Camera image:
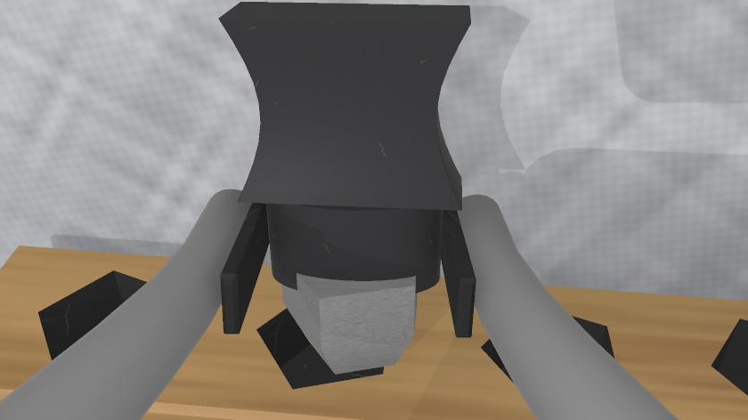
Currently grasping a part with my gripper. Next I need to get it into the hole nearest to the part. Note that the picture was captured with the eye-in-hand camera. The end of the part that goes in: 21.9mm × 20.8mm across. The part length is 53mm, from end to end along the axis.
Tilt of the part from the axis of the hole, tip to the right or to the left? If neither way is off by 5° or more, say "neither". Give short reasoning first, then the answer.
Tip at (357, 343)
50 mm back along its center line: (349, 32)
If it were straight, that would be at (359, 54)
The difference has a component of 8.7 px to the left
At about 8.04 px/mm, that's 8.7 / 8.04 = 1.1 mm
Its tail end leans asin(1.1 / 50) = 1° that way, so its tip points to the right
=> neither

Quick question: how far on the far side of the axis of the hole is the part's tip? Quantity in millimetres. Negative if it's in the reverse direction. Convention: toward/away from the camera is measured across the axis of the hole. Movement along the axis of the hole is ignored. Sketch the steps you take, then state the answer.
Tip at (357, 343), hole at (328, 335)
Gap along the axis ≈ 1.4 mm
Pushed straight in, it lands at (357, 349)
Its miss has a component of 14.6 px nearer to the camera
Scale that way ≈ 4.67 px/mm
Offset = 14.6 / 4.67 = 3.1 mm
=> -3.1

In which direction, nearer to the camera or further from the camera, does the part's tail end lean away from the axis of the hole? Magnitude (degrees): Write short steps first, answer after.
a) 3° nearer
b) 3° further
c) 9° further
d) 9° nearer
Tip at (357, 343)
50 mm back along its center line: (349, 32)
If it were straight, that would be at (359, 54)
The difference has a component of 25.9 px further from the camera
At about 3.29 px/mm, that's 25.9 / 3.29 = 7.9 mm
Its tail end leans asin(7.9 / 50) = 9° that way, so its tip points nearer to the camera
=> c
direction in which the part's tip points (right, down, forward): [0.00, 0.90, 0.43]
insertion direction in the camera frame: [-0.03, 0.83, 0.56]
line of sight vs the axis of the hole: 43°
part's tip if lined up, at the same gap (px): (328, 329)
